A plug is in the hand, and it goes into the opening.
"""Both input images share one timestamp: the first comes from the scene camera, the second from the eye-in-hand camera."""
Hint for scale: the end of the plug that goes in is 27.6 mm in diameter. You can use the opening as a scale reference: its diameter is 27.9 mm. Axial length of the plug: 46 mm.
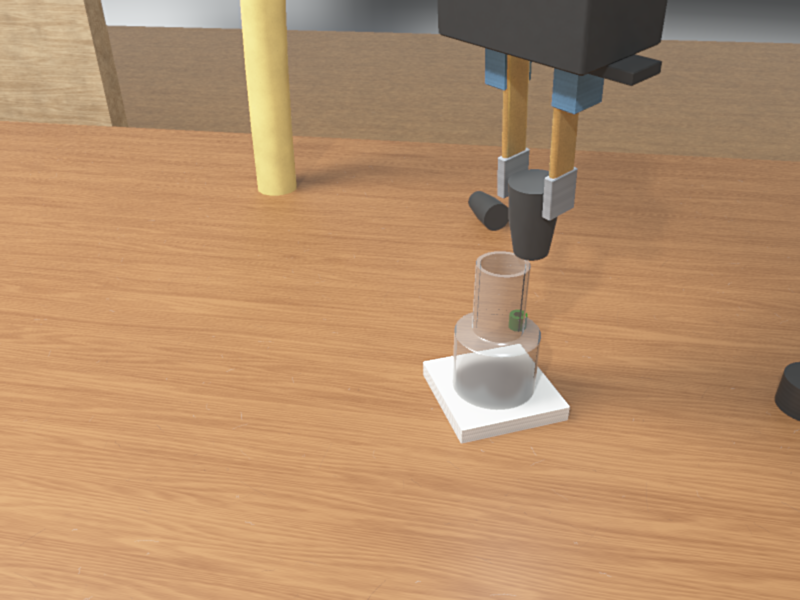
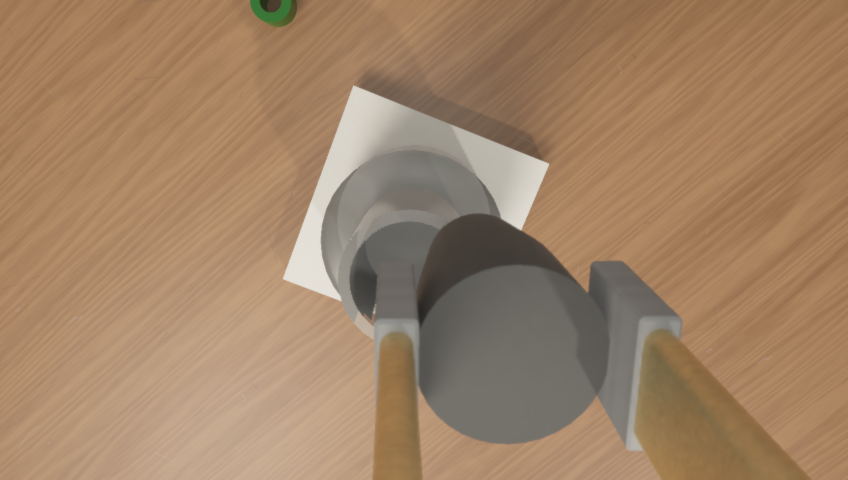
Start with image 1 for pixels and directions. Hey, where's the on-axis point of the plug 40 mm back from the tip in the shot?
(534, 190)
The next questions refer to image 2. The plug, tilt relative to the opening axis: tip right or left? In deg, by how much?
Left, 2°
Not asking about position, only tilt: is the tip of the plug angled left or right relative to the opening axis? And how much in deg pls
Left, 2°
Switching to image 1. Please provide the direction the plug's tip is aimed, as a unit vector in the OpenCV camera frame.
[0.07, 0.79, 0.61]
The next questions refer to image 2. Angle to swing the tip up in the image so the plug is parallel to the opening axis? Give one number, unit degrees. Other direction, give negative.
-7
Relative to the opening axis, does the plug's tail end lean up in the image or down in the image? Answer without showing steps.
Down
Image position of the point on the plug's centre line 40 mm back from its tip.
(506, 341)
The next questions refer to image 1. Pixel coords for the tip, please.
(531, 250)
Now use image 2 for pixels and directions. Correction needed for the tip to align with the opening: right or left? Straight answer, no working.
Left
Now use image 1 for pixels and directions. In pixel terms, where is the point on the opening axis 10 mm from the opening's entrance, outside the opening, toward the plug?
(504, 249)
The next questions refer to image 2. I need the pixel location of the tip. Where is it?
(476, 261)
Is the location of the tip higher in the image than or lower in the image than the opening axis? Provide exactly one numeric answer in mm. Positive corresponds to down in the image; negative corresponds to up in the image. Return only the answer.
-7.2
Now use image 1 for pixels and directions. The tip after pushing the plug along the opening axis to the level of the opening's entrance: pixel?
(529, 269)
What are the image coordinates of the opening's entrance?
(503, 263)
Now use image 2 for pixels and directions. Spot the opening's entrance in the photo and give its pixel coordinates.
(409, 280)
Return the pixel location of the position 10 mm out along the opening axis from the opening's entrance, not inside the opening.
(408, 291)
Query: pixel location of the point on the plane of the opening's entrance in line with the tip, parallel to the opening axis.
(472, 250)
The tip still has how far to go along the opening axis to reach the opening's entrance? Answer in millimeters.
12.5 mm
